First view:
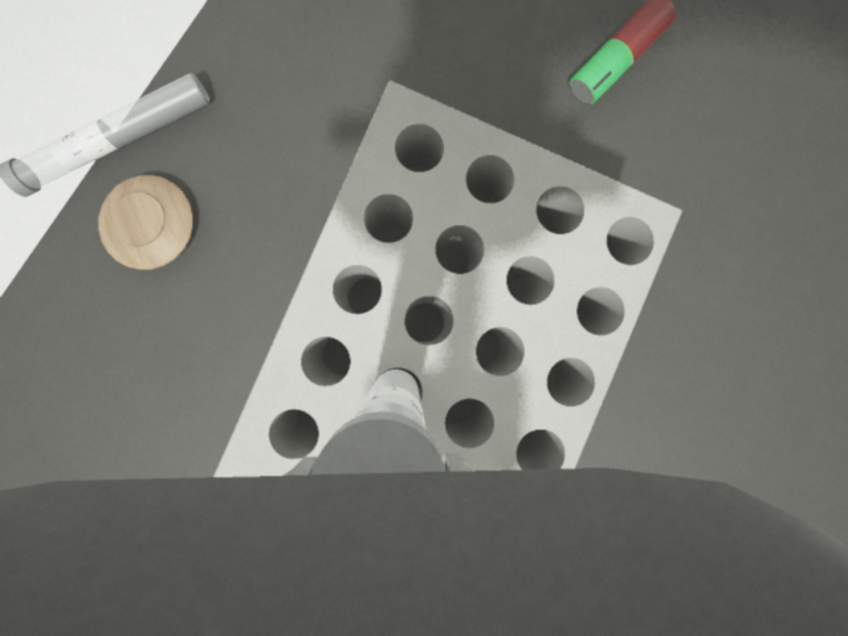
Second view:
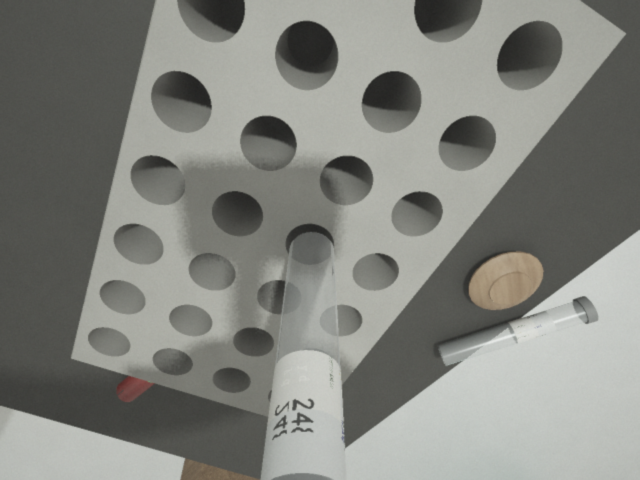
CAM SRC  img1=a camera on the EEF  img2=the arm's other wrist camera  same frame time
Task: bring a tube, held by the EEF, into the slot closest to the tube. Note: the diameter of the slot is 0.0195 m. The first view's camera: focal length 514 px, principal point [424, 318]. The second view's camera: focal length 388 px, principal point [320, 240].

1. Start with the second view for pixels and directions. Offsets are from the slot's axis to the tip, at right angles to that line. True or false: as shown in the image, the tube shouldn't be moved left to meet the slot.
False
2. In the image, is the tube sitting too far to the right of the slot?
Yes
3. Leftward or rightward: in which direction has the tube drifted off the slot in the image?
Rightward
